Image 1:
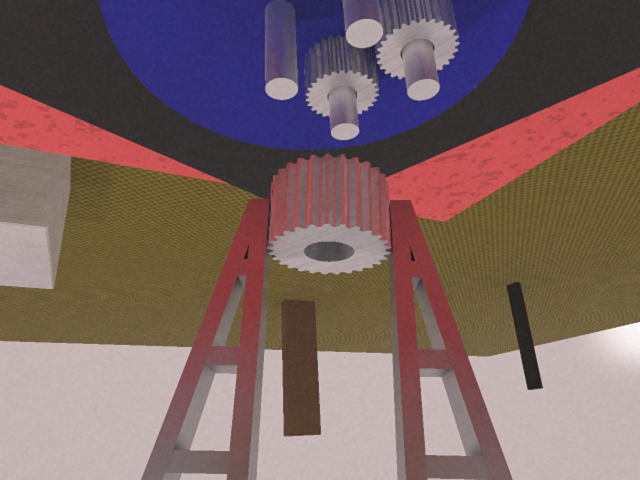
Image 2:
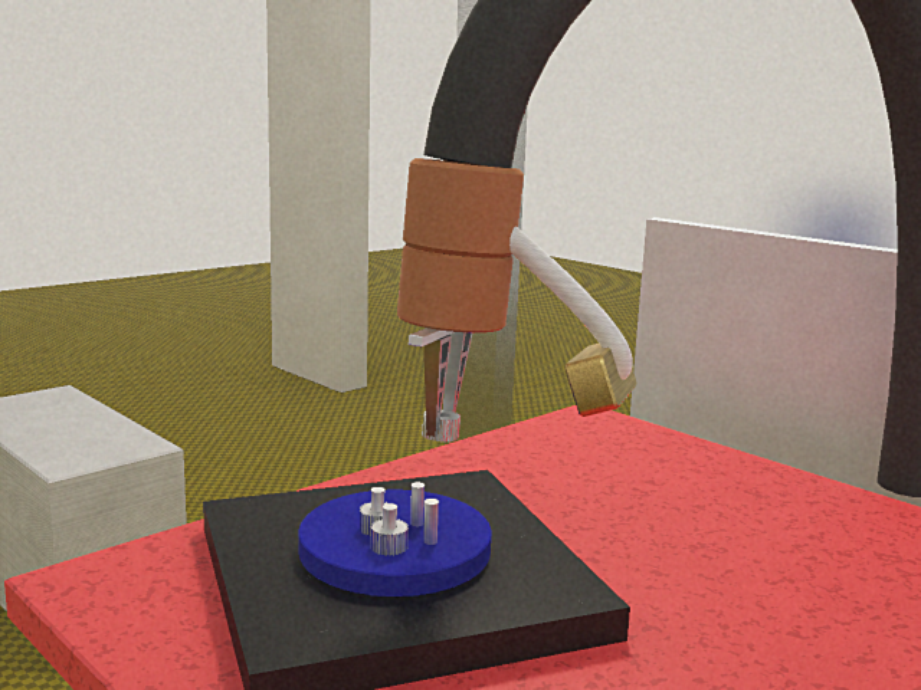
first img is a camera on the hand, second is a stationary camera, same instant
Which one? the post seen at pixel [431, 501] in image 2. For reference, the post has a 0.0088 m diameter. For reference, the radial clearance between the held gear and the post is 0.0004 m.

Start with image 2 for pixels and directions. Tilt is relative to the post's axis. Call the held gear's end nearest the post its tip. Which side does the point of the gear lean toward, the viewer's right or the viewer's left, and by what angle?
The viewer's left, 4.0°
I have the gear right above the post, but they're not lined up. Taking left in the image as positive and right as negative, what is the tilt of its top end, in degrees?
-4.0°
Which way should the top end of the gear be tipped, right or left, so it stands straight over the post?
It should be tipped left.
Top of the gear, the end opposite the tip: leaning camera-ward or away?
Away
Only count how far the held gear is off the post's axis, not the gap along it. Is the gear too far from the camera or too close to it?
Too far from the camera, by 9.6 mm.
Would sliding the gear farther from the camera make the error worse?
Yes
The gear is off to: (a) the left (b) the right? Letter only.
b
